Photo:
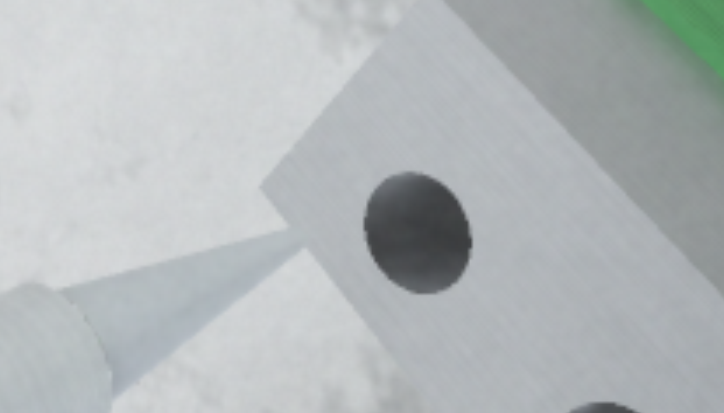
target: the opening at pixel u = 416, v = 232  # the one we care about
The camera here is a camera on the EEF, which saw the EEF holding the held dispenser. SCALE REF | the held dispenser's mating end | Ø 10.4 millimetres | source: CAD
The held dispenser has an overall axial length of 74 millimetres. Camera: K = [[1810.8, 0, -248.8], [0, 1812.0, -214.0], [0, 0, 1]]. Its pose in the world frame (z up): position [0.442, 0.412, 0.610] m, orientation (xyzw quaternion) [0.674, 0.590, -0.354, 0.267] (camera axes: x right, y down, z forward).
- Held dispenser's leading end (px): x=298, y=237
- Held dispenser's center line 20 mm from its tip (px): x=143, y=315
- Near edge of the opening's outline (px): x=469, y=224
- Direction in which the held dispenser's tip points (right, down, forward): [0.82, -0.20, 0.54]
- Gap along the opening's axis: 34.1 mm
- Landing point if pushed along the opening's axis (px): x=502, y=206
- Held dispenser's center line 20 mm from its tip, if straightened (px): x=153, y=259
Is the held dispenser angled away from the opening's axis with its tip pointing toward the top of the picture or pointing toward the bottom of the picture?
Up
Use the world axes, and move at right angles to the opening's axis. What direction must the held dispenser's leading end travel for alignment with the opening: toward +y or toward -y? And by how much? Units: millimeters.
10.2 mm -y
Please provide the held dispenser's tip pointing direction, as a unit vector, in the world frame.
[-0.24, 0.11, -0.97]
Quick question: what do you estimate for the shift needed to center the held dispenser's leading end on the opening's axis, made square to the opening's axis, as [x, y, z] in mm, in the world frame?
[2.9, -10.2, 0.0]
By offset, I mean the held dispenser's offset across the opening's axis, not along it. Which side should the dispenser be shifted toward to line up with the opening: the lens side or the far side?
the far side
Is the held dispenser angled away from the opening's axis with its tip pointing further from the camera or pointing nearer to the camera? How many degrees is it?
9° nearer
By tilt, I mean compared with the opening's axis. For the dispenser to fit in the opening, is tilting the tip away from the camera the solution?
Yes
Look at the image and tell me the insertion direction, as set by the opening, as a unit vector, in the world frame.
[0.00, 0.00, -1.00]
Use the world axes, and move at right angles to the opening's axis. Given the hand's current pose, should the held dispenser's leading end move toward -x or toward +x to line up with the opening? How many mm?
2.9 mm +x
